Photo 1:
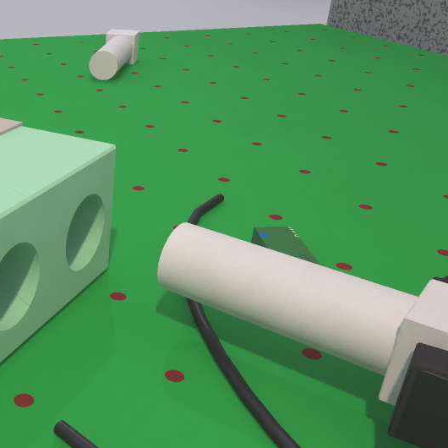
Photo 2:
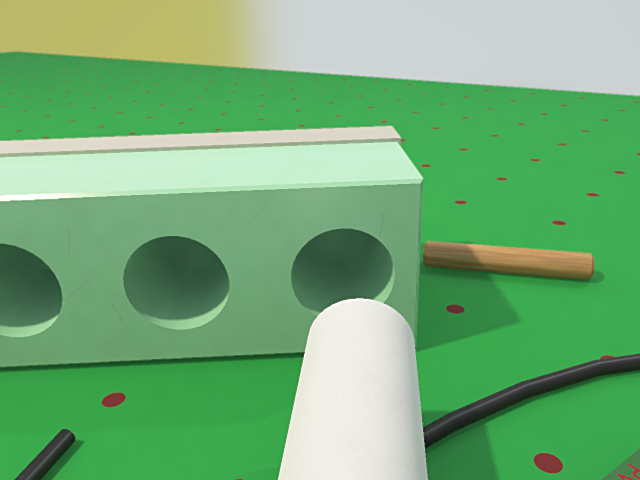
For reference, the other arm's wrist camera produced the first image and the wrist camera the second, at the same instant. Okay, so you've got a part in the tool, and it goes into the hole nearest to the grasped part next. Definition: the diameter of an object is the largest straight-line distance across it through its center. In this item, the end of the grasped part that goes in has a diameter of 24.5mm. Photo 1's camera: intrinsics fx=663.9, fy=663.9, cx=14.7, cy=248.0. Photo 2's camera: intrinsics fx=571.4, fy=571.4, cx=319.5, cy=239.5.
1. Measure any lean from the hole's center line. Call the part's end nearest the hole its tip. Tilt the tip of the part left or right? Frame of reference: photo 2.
Left
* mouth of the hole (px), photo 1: [85, 232]
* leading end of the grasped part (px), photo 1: [176, 255]
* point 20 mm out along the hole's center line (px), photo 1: [134, 246]
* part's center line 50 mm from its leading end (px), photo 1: [320, 307]
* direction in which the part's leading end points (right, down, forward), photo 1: [-0.74, -0.31, 0.59]
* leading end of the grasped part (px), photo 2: [360, 345]
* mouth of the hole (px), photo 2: [343, 276]
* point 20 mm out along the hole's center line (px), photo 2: [349, 312]
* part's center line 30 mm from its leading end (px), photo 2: [355, 438]
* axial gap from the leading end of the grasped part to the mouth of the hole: 35 mm
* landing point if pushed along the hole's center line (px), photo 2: [347, 276]
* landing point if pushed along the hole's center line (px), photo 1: [87, 231]
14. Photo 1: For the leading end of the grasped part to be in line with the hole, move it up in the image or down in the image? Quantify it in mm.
down, 1 mm
